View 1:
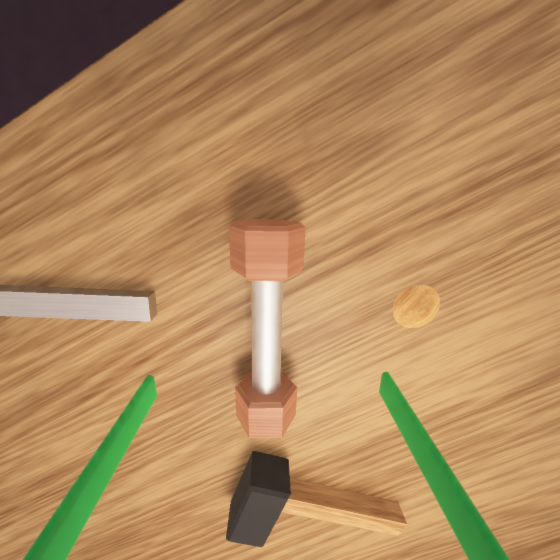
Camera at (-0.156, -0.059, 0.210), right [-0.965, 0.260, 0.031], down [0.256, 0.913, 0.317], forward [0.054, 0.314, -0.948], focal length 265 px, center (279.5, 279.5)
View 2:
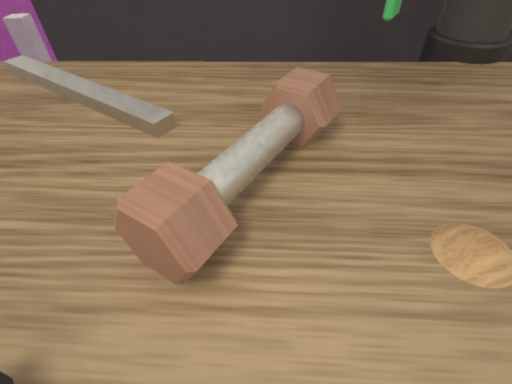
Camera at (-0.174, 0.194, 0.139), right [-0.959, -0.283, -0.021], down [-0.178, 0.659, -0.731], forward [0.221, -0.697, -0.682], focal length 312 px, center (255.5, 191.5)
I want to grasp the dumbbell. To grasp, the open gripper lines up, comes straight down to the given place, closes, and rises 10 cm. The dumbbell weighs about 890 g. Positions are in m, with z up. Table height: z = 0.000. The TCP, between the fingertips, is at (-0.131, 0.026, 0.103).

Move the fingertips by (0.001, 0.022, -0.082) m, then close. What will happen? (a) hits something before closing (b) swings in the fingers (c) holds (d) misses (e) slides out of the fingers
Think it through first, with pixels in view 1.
Open fingertips: (208, 336) and (343, 335)
Their height above the table: 0.021 m
Way in: clear.
The fingers overlap it by 0.014 m from their tips.
Width at the pads: 0.024 m
Once gripped, the pads press on it head-on.
Weight: about 890 g
Center of mass: (266, 332), 0.004 m horizontally from the middle of where it's gripped
The pads can hold that.
Answer: c

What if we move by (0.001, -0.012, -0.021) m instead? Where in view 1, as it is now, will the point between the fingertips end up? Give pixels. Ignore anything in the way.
(262, 341)

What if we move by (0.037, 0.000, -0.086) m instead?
(226, 321)

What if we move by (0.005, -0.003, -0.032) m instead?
(260, 345)

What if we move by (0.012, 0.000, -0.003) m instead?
(247, 386)
